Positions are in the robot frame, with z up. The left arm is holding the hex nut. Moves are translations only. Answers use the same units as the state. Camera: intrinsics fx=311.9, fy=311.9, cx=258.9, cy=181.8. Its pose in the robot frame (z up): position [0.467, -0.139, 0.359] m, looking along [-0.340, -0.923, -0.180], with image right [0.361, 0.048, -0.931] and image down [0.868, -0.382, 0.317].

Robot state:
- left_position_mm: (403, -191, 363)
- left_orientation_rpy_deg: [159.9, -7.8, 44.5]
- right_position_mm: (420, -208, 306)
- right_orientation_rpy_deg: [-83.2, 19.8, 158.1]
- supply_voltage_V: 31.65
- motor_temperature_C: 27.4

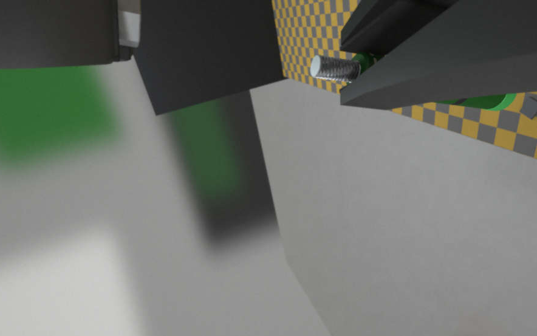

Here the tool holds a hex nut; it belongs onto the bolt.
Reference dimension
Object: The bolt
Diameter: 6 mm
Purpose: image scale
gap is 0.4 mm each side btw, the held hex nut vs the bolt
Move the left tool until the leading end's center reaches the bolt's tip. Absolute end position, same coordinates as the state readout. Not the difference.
(417, -204, 323)
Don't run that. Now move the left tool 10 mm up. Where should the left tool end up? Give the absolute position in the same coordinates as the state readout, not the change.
(403, -191, 373)
